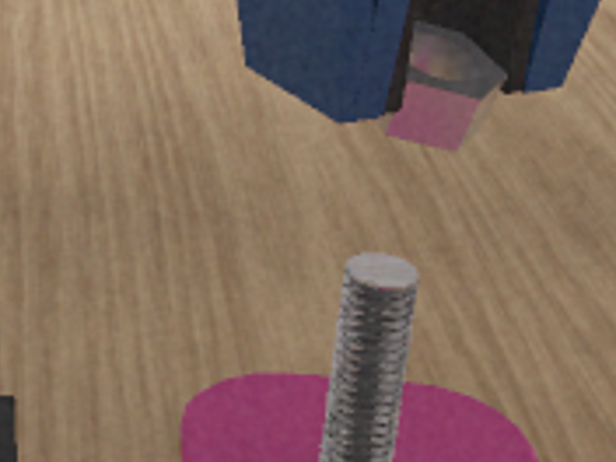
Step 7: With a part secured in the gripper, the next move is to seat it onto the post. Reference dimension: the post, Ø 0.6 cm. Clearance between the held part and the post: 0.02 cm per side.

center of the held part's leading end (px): (412, 111)
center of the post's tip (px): (382, 268)
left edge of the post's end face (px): (345, 263)
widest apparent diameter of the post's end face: 74 px
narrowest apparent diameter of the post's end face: 32 px
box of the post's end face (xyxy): [345, 252, 419, 285]
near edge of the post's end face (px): (380, 284)
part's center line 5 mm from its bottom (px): (436, 57)
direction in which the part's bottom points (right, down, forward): [-0.24, 0.81, 0.53]
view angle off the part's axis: 61°
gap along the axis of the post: 1.35 cm
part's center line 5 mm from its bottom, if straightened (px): (421, 49)
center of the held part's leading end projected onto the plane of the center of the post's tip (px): (390, 269)
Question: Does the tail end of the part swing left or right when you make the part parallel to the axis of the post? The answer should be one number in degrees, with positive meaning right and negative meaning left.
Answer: -14
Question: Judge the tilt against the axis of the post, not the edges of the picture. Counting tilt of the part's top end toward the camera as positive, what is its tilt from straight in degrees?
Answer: 9°
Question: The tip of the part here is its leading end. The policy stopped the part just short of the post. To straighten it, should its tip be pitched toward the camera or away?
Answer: Its tip should be pitched toward the camera.
